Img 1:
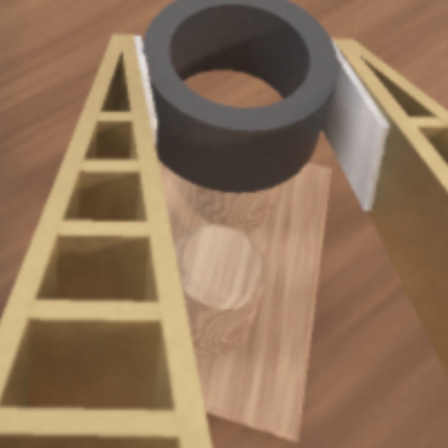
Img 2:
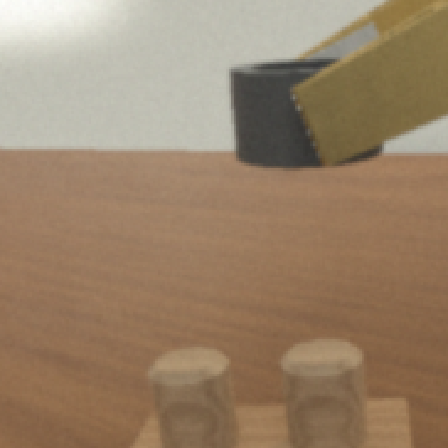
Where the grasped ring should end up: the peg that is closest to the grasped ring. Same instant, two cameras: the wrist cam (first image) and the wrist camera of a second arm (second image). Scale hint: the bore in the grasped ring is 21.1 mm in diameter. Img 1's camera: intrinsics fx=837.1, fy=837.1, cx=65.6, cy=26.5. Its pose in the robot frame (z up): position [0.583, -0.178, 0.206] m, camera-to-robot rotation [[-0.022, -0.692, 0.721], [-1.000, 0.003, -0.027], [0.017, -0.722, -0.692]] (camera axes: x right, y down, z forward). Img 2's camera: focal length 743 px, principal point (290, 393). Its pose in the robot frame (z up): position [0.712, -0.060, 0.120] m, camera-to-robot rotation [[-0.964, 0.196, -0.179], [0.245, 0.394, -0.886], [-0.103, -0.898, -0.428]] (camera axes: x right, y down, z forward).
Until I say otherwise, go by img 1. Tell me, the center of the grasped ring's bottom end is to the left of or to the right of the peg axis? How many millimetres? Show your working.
Lower end at (228, 118), peg at (221, 259)
Gap along the axis ≈ 44.5 mm
Pushed straight on, it lands at (194, 260)
Its miss has a component of 25.9 px to the left
Scale that way ≈ 5.07 px/mm
Offset = 25.9 / 5.07 = 5.1 mm
Final answer: 5.1 mm left
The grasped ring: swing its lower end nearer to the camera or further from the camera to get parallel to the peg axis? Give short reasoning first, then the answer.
If it were straight, the grasped ring would be seen about 41° from end-on
It's seen about 38° from end-on
Its top leans 41 - 38 = 3° nearer to the camera, so its lower end points further from the camera
Final answer: Nearer
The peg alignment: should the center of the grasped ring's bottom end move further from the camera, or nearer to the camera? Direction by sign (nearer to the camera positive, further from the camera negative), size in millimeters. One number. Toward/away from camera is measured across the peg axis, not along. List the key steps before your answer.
Img 1: lower end at (228, 118), peg at (221, 259)
Img 2: lower end at (309, 153), peg at (320, 351)
Let g be the gap along the axis, d the offset away from img 1's camera, and s the offset to the right in img 1
s ≈ -5.1 mm
In img 1 it looks 22.2 mm out along the axis: 0.54 g + 0.84 d + 0.02 s = 22.2
In img 2 it looks 39.2 mm out along the axis: 0.92 g + 0.04 d + 0.38 s = 39.2
Solving: g = 44.8 mm, d = -2.3 mm
Final answer: -2.3
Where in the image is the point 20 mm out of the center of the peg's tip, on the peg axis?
(237, 203)
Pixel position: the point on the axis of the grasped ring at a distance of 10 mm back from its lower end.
(234, 79)
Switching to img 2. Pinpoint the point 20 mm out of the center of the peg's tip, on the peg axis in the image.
(312, 267)
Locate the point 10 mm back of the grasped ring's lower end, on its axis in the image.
(307, 100)
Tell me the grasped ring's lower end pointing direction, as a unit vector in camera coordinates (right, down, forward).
[0.05, 0.88, 0.47]
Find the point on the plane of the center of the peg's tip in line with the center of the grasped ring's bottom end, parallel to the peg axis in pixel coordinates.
(327, 359)
